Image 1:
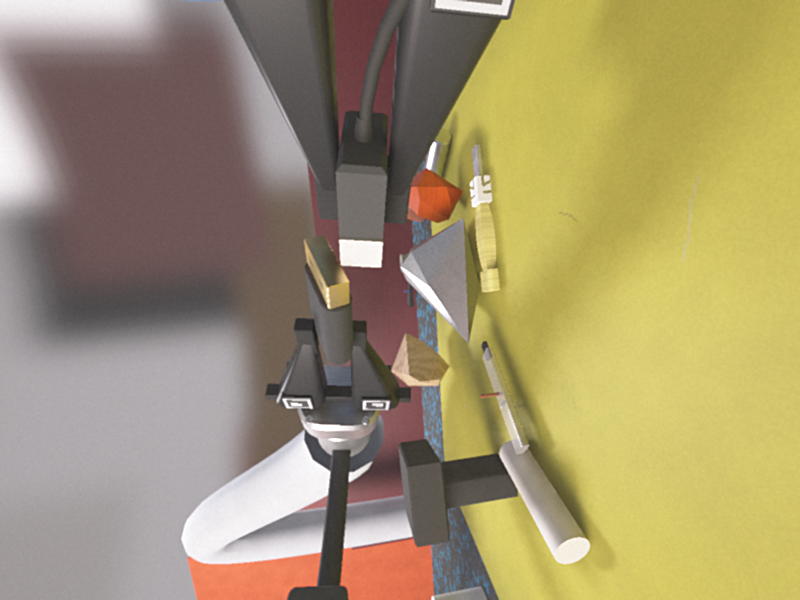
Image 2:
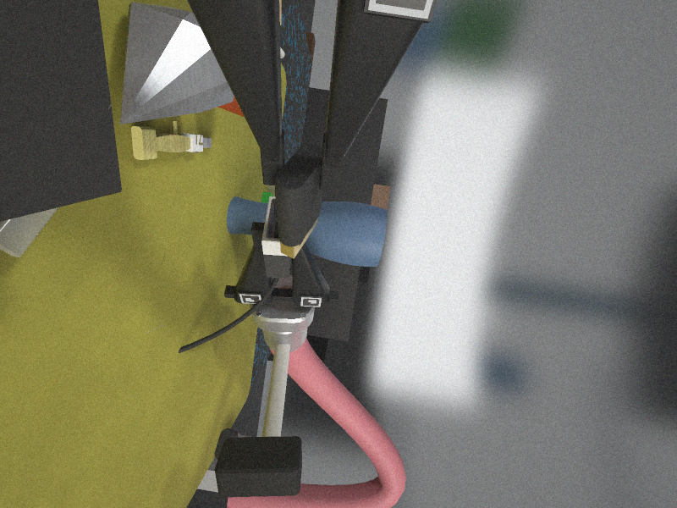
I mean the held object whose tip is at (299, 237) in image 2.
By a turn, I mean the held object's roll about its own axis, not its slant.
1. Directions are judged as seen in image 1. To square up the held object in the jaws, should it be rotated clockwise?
yes
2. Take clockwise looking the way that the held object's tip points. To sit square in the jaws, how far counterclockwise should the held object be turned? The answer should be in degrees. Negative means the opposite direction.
+25
